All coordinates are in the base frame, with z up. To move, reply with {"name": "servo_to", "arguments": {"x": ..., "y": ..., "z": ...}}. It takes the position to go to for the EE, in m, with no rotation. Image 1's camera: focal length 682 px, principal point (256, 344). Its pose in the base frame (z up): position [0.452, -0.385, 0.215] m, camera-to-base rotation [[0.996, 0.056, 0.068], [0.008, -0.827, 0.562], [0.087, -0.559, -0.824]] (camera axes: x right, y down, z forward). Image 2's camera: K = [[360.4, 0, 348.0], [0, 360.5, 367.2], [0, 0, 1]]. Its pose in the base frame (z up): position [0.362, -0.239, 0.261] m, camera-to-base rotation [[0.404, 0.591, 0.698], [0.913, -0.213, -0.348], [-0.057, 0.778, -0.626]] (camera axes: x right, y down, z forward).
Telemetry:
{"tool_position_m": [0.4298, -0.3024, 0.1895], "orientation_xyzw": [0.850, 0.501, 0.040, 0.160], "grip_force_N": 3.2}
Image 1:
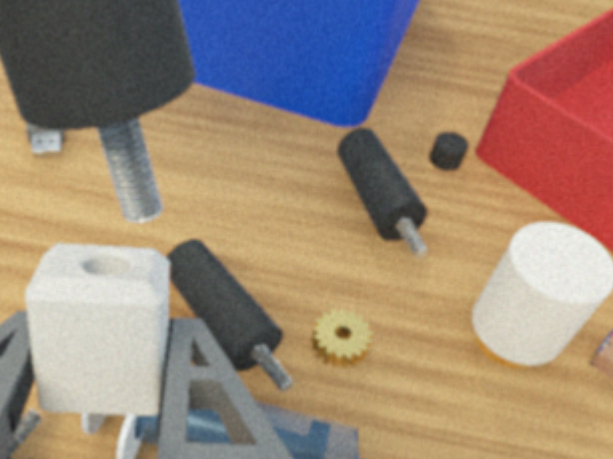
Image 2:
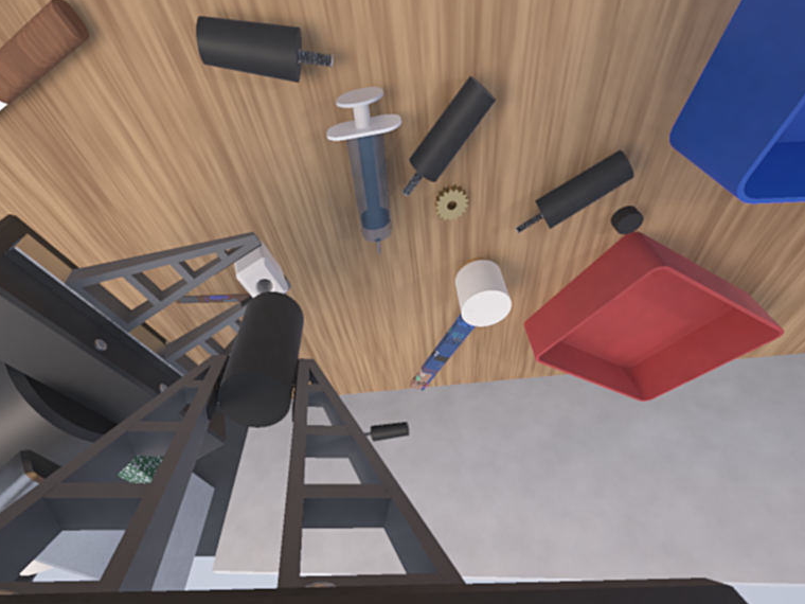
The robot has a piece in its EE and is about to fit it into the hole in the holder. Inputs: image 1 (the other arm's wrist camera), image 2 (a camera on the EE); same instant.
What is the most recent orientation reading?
[0.850, 0.501, 0.040, 0.160]

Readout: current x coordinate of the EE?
0.4298 m
